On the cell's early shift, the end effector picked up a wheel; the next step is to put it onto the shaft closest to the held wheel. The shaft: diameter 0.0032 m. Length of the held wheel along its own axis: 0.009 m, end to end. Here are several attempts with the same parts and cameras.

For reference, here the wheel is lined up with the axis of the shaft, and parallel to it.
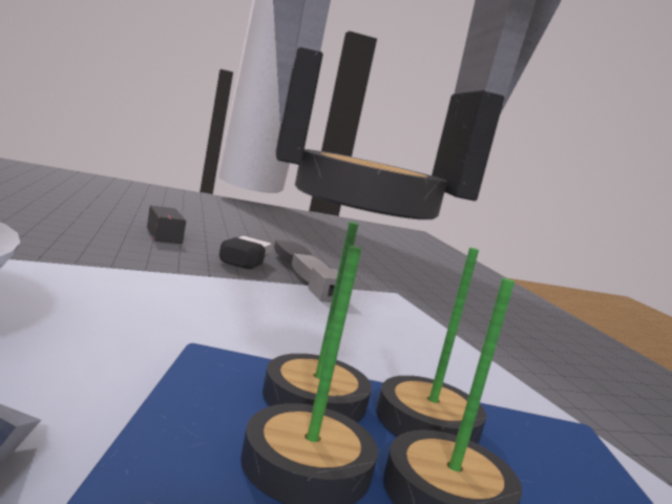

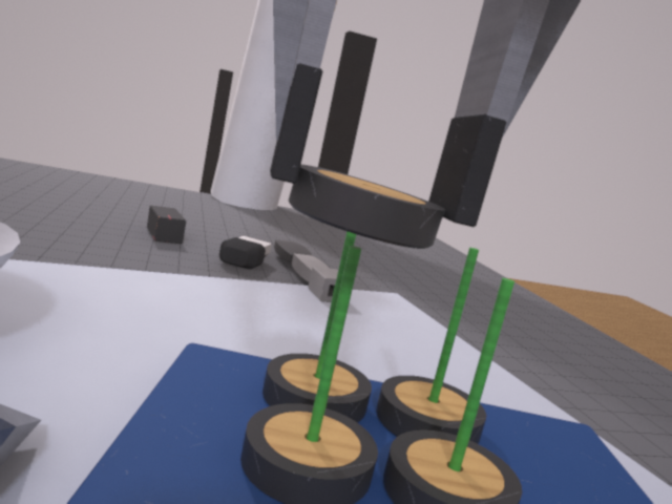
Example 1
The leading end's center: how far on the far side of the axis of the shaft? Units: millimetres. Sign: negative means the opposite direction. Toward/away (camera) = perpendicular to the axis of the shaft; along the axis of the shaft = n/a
-5
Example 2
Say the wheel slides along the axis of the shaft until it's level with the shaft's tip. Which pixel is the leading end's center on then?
(353,251)
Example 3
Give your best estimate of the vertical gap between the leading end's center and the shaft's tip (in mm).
7 mm

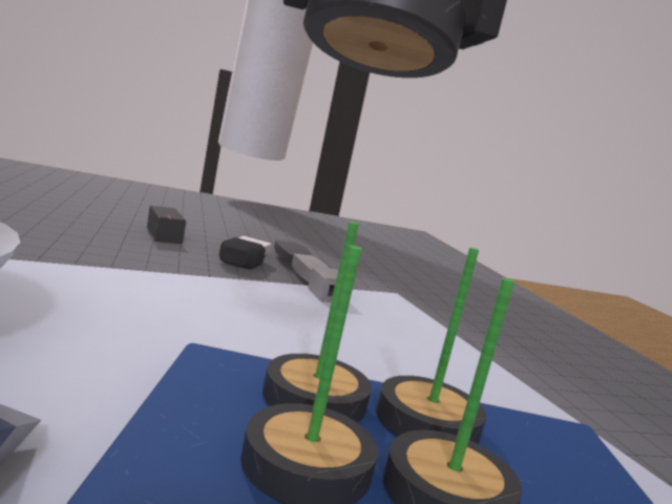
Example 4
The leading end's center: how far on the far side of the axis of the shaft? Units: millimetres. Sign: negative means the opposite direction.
-2
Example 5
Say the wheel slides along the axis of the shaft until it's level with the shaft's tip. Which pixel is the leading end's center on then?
(335,244)
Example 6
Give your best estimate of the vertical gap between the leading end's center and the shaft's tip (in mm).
47 mm
